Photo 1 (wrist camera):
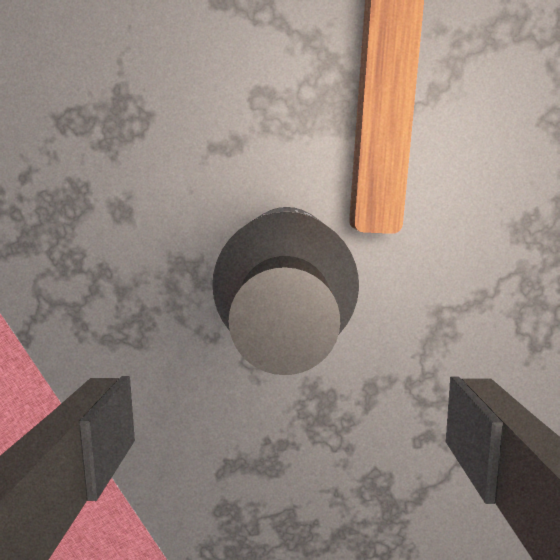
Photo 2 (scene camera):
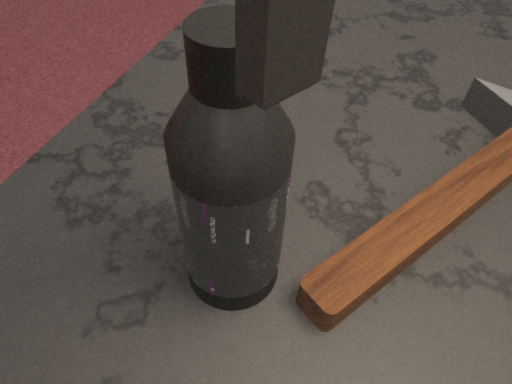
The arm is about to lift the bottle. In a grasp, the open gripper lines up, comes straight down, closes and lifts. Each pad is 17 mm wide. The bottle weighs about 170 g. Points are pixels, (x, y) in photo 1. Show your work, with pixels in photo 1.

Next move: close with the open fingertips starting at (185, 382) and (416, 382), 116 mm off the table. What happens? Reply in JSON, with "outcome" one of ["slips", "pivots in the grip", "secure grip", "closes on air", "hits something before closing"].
Way in: clear.
Between the pads: nothing. They close 3 mm to the side of it.
Answer: {"outcome": "closes on air"}
